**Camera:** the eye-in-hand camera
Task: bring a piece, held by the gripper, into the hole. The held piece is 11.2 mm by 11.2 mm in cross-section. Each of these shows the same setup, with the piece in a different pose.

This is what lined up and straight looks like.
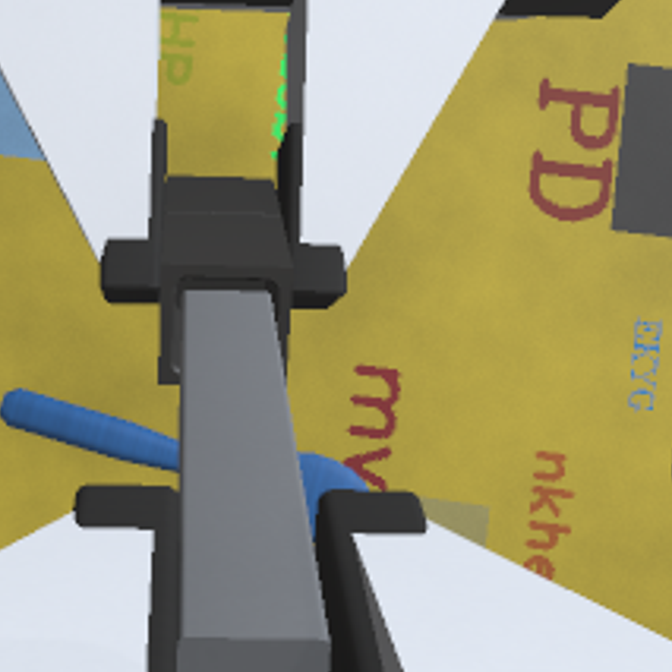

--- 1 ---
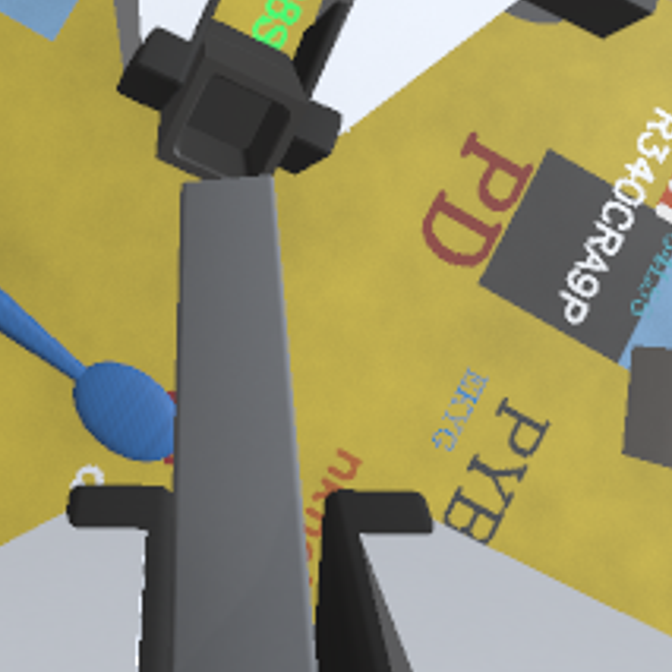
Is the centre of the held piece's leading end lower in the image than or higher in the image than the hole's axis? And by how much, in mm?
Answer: 3 mm lower
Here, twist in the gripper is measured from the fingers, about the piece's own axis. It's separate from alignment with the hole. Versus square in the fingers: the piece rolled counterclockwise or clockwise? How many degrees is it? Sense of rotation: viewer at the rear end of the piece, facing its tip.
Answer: 8° counterclockwise
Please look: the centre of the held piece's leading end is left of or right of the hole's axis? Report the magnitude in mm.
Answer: 1 mm left
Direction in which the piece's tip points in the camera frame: [-0.01, -0.55, 0.83]

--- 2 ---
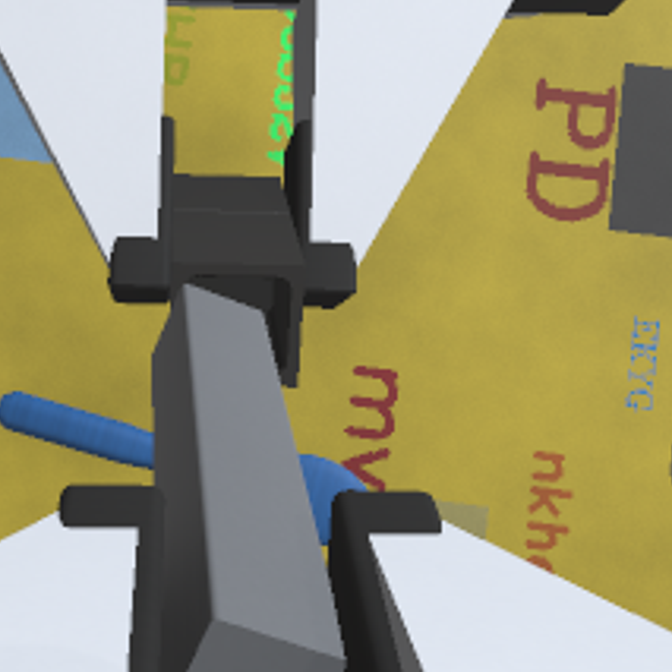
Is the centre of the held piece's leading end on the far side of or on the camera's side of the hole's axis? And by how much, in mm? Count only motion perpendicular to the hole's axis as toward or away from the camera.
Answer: 1 mm to the far side
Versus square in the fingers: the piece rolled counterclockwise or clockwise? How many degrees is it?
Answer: 20° clockwise
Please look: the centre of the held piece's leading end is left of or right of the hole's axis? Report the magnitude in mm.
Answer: 4 mm left
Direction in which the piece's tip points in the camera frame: [-0.06, -0.28, 0.96]

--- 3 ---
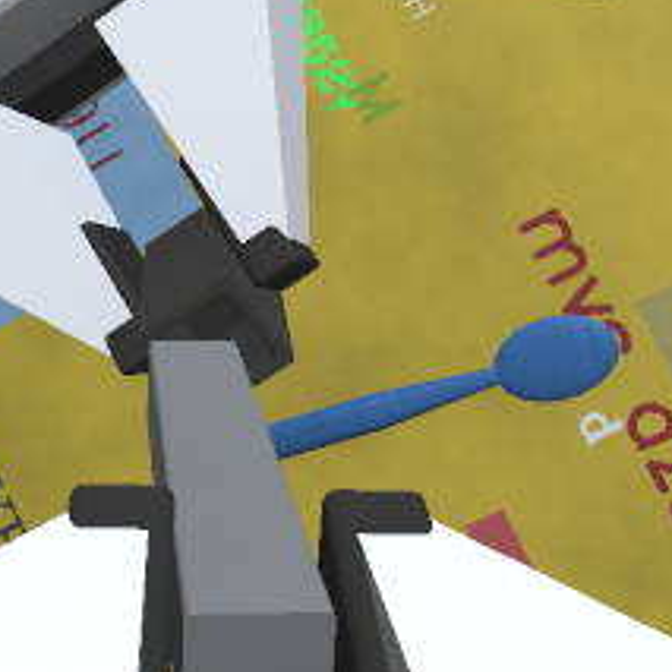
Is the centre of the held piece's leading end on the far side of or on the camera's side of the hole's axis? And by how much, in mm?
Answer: 5 mm to the camera's side
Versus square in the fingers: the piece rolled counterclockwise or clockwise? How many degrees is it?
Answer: 0°
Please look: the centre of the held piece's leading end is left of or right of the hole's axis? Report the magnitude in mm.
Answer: 3 mm left
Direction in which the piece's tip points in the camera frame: [-0.10, -0.17, 0.98]

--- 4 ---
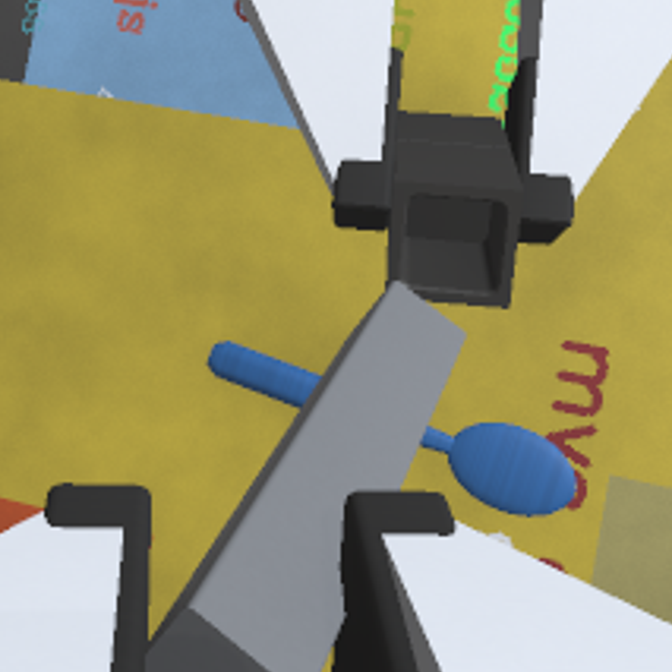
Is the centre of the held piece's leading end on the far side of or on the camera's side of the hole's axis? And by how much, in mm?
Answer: 7 mm to the far side
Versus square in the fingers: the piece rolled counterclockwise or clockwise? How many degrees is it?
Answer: 30° clockwise
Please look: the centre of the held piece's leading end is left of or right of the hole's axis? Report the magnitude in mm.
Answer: 7 mm left
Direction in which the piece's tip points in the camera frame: [0.34, -0.28, 0.90]

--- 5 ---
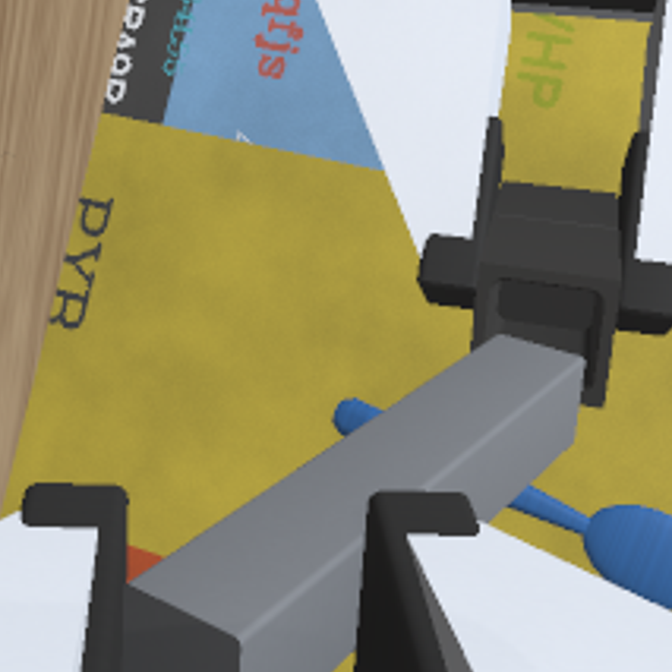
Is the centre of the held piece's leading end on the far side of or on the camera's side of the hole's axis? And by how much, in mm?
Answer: 5 mm to the far side
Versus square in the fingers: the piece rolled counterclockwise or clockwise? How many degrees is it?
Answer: 1° clockwise
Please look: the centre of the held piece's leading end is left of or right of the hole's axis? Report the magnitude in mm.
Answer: 0 mm
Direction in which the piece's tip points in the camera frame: [0.59, -0.19, 0.78]

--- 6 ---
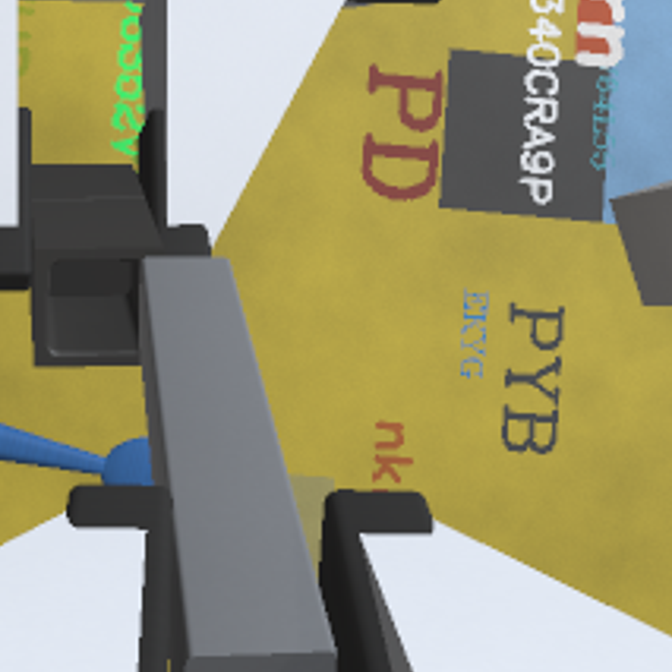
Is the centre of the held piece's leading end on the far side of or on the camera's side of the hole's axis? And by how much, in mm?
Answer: 2 mm to the camera's side
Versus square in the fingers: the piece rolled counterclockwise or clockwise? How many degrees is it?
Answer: 1° clockwise
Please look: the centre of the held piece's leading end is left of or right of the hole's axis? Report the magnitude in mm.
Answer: 11 mm right
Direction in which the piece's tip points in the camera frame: [-0.11, -0.36, 0.92]

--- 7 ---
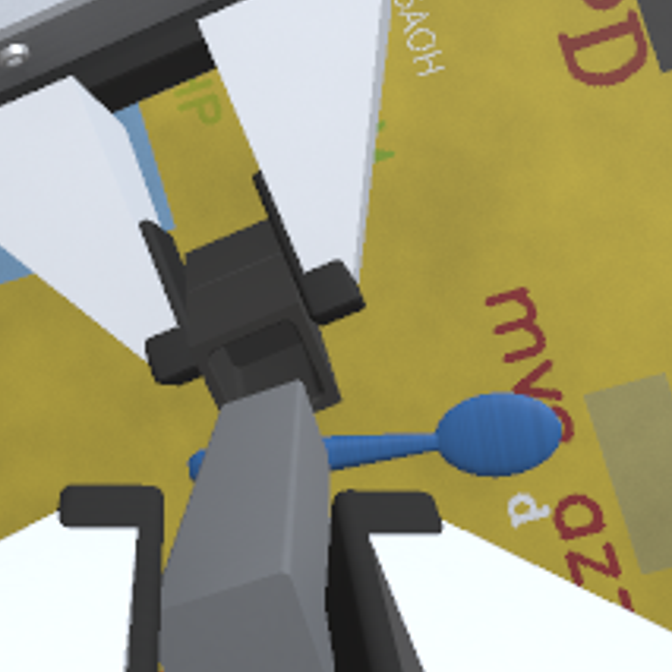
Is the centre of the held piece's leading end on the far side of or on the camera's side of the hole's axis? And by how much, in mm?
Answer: 0 mm
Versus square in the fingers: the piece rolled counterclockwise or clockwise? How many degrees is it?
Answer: 21° counterclockwise
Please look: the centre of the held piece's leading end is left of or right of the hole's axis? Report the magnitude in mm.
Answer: 0 mm
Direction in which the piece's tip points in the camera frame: [0.08, -0.05, 1.00]
